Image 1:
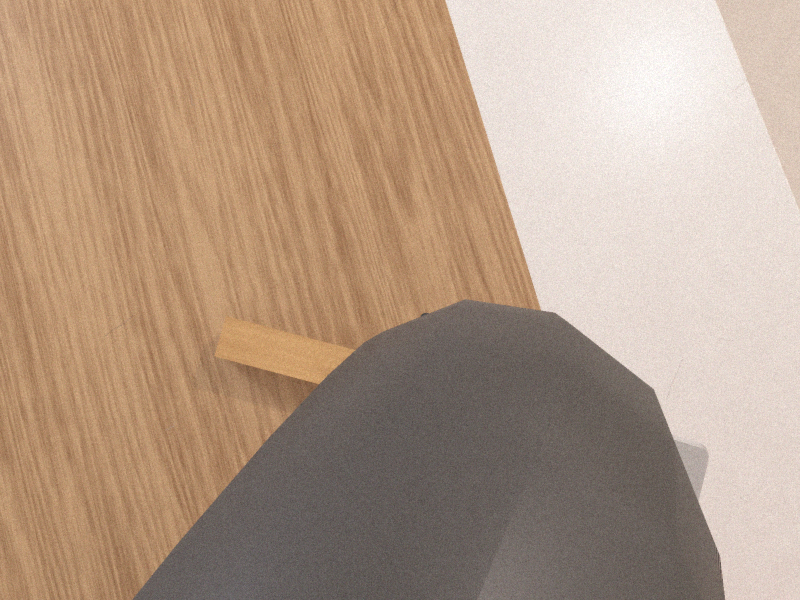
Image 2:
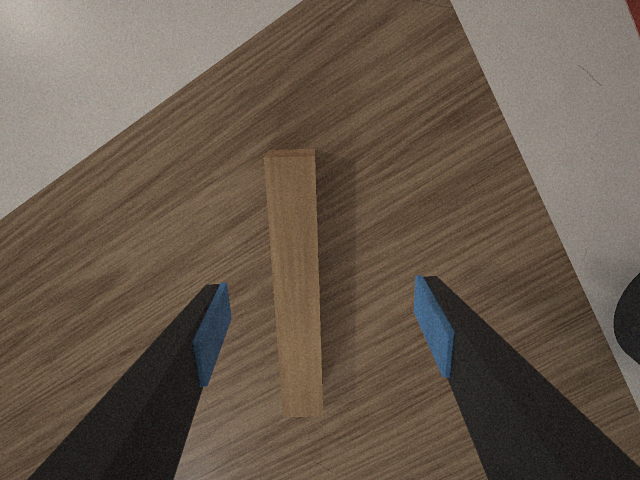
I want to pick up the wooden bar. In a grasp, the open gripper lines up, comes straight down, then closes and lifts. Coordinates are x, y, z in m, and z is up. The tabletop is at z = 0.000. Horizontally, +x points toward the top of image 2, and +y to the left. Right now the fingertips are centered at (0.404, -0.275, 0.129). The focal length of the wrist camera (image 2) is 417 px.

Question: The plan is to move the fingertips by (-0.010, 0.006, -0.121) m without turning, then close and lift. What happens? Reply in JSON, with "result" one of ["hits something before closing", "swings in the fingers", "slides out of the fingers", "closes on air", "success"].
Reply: {"result": "success"}

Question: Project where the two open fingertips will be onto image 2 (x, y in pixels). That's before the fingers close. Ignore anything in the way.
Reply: (260, 216) and (355, 212)

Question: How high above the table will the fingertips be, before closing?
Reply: 0.008 m
